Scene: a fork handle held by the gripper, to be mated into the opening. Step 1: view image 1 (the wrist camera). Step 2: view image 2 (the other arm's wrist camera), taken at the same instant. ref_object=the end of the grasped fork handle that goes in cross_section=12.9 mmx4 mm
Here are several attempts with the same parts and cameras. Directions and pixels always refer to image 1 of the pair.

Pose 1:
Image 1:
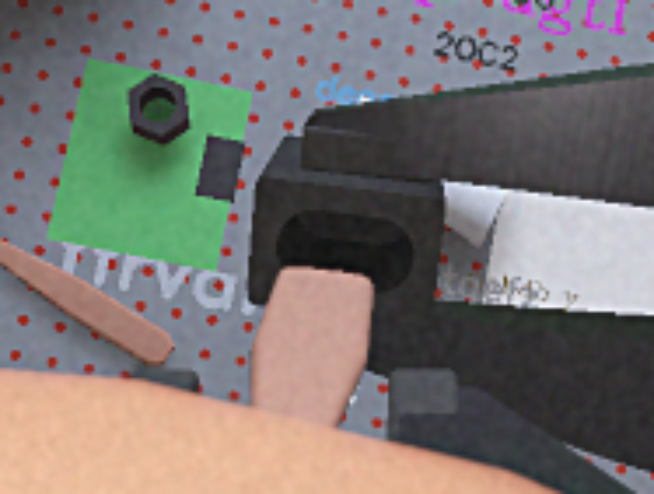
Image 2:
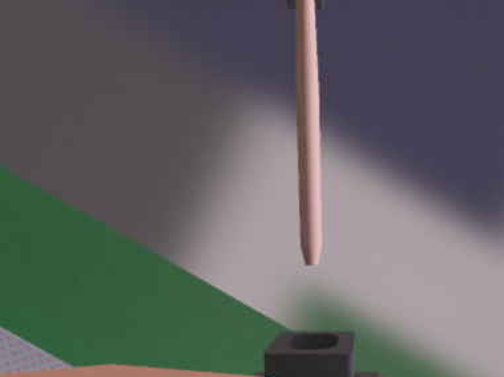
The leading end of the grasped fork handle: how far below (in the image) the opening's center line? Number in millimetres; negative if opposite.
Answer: -0.1
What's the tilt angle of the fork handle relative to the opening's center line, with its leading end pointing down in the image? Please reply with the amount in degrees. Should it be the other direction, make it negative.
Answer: 0
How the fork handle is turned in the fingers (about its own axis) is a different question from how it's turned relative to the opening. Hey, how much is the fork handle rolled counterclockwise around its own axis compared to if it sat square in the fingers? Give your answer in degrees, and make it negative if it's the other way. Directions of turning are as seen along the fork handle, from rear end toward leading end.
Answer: -7
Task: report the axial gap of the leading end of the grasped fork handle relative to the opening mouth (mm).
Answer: 17.5 mm

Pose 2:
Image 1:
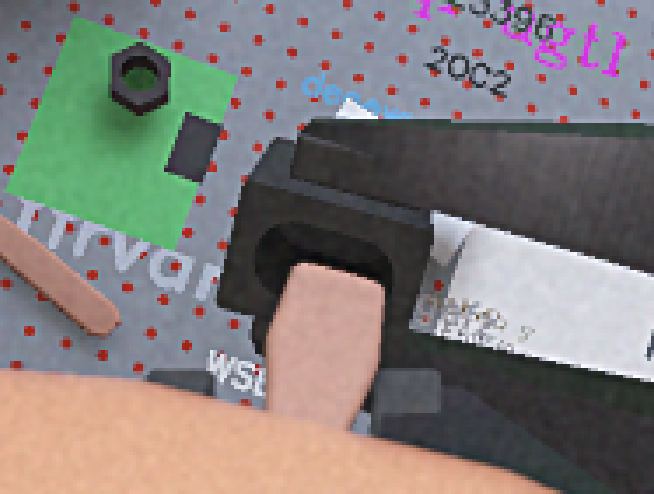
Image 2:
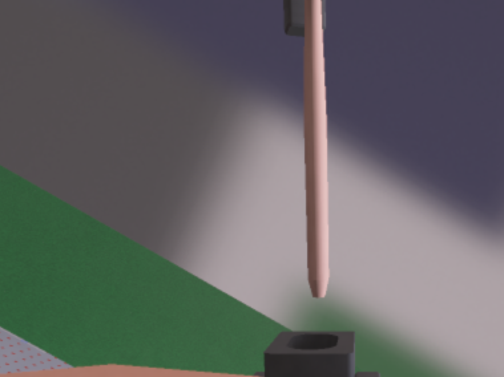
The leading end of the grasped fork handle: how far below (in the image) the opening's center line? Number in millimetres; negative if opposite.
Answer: -1.0
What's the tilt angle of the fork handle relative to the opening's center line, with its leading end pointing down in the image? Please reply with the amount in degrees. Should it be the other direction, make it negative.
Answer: 0
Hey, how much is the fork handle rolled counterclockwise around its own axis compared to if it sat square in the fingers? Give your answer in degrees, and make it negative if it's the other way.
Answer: -16
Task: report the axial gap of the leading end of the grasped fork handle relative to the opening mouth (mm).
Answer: 10.8 mm
